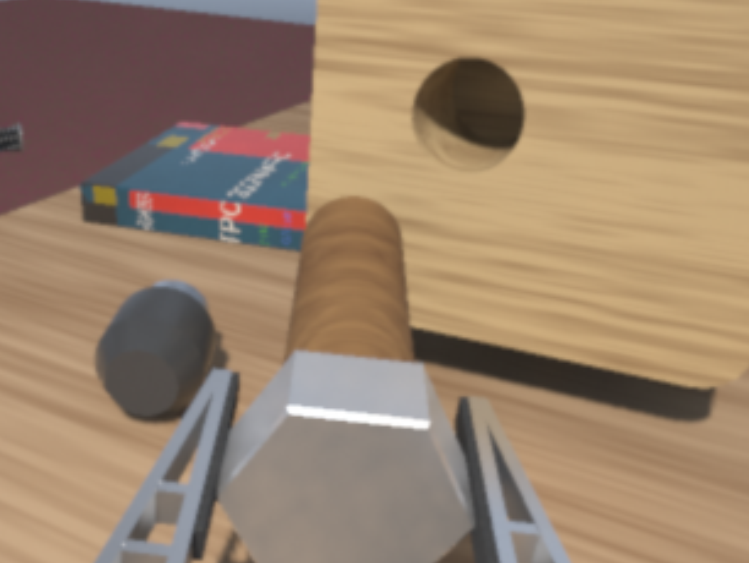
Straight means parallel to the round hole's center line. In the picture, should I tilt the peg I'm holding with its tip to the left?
No
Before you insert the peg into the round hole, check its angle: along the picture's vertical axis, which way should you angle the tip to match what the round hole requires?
Down
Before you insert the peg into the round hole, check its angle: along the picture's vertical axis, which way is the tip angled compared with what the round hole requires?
Up
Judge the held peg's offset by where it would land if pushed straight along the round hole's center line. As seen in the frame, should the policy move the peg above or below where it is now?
Above
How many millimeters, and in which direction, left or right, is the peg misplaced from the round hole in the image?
18 mm, left
